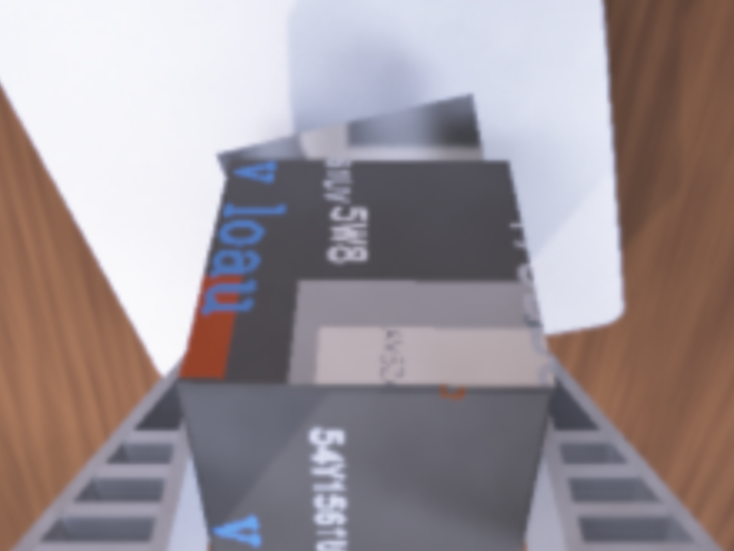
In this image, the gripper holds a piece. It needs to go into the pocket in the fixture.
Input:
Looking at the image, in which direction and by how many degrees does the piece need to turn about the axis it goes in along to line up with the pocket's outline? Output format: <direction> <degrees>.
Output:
counterclockwise 14.2
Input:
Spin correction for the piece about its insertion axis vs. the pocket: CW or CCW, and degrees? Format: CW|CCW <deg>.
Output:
CCW 14.2
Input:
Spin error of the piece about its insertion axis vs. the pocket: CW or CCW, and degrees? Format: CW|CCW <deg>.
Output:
CW 14.2
